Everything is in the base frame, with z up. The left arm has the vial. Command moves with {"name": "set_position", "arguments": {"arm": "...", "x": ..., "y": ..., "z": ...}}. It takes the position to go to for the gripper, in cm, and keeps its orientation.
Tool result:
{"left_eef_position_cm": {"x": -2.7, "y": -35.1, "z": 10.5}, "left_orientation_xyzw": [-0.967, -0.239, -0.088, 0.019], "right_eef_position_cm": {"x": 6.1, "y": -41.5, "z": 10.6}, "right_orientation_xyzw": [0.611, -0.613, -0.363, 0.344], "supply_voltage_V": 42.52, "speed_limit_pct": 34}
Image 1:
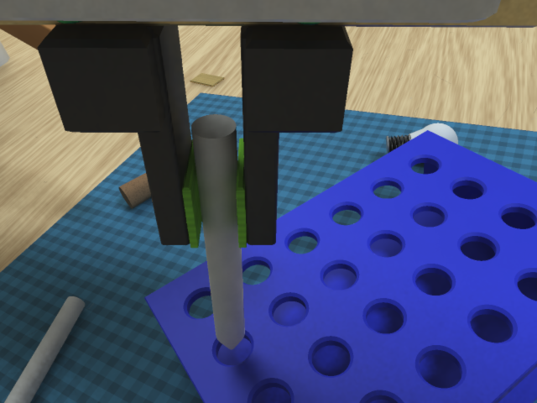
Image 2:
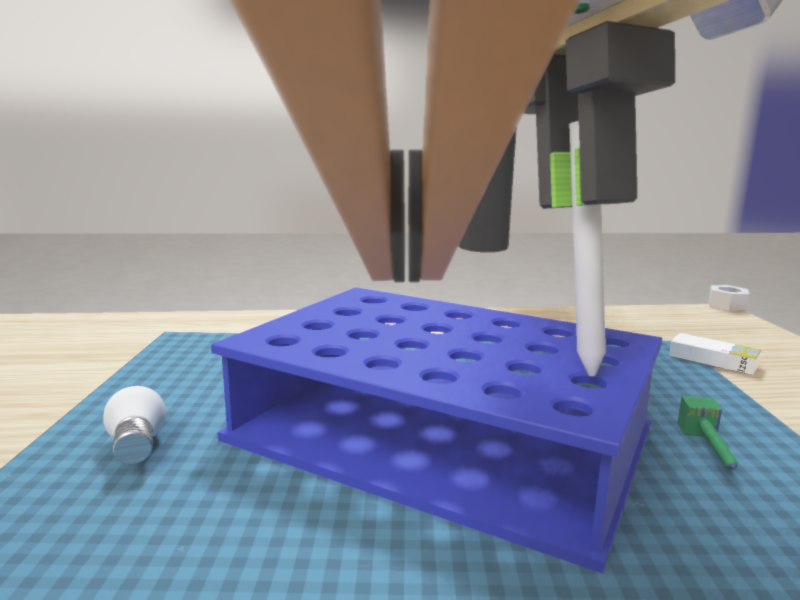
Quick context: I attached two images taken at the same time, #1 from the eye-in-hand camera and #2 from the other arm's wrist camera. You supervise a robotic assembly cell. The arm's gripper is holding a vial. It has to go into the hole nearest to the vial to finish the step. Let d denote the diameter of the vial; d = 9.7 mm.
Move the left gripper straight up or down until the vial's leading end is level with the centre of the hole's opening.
{"name": "set_position", "arguments": {"arm": "left", "x": -2.7, "y": -35.1, "z": 10.3}}
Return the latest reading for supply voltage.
42.52 V
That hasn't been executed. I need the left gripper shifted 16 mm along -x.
{"name": "set_position", "arguments": {"arm": "left", "x": -4.3, "y": -35.1, "z": 10.5}}
